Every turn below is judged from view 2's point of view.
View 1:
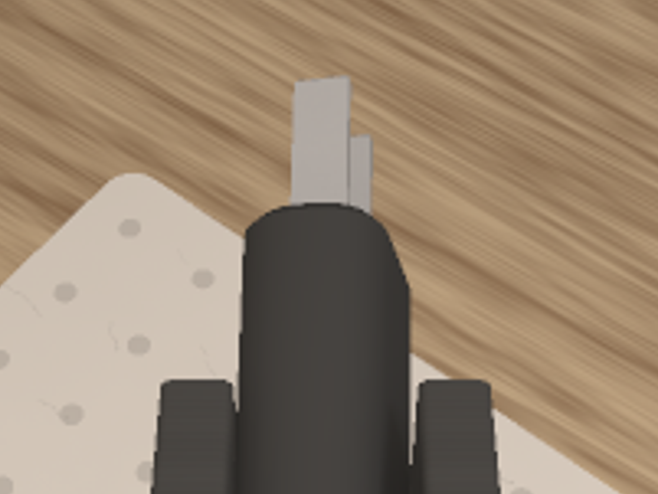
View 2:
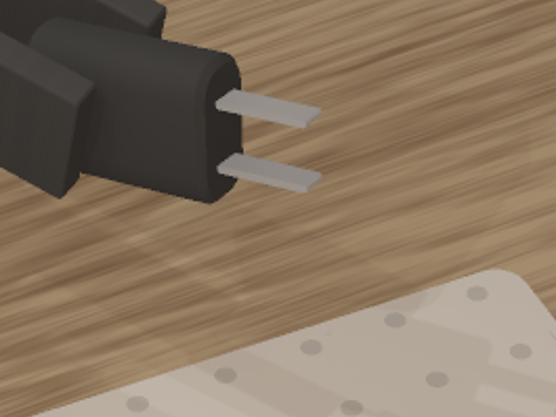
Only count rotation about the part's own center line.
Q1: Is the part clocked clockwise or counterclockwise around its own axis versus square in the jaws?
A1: Clockwise
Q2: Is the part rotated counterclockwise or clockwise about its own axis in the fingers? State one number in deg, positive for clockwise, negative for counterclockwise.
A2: 13
